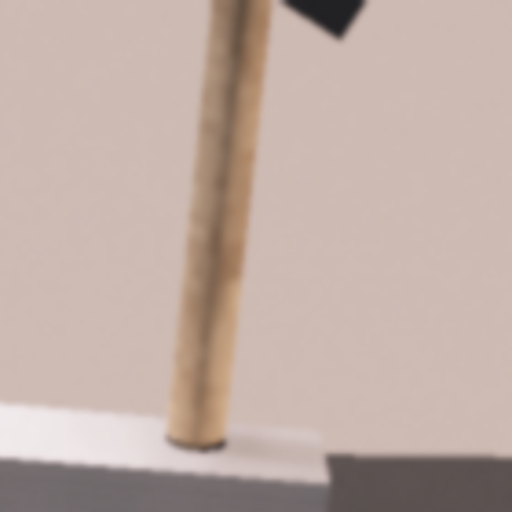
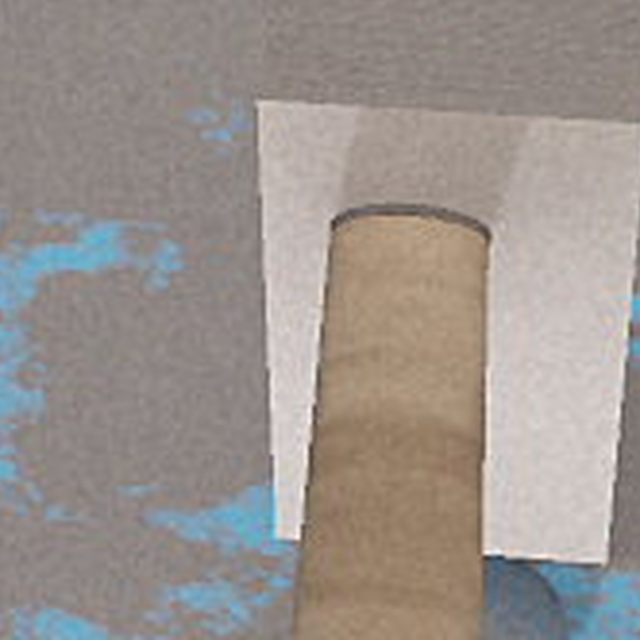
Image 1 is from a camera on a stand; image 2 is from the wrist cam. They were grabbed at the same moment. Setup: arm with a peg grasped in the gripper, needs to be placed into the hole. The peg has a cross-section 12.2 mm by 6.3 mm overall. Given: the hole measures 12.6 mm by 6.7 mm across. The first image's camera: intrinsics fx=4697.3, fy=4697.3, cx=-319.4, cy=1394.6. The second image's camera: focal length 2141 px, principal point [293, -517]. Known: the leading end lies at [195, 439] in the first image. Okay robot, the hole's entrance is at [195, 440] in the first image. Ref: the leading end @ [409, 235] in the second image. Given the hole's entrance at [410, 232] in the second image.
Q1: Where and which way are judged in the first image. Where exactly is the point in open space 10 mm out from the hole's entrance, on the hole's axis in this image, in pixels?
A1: [205, 346]
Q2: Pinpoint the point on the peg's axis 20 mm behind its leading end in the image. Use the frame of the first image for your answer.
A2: [215, 249]
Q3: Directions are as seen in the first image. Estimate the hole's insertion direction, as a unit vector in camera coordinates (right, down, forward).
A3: [-0.06, 0.92, 0.38]
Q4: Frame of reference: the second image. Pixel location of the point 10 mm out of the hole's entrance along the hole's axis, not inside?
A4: [403, 345]
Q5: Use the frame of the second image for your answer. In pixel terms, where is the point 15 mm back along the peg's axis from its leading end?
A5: [399, 409]
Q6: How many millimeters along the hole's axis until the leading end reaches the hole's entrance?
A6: 0.2 mm
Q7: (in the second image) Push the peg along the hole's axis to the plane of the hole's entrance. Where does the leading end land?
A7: [409, 233]
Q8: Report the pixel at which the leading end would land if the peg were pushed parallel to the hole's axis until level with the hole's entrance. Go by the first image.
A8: [194, 440]
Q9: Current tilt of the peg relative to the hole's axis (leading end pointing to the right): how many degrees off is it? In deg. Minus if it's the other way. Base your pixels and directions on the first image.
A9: 0
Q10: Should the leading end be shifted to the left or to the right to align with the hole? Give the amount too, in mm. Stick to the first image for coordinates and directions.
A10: 0.1 mm right
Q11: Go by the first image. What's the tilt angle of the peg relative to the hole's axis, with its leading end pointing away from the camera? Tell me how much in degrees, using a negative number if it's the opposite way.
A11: 0
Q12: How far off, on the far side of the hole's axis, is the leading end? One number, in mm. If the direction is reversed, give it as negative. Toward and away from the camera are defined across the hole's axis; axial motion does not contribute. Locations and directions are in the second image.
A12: 0.1
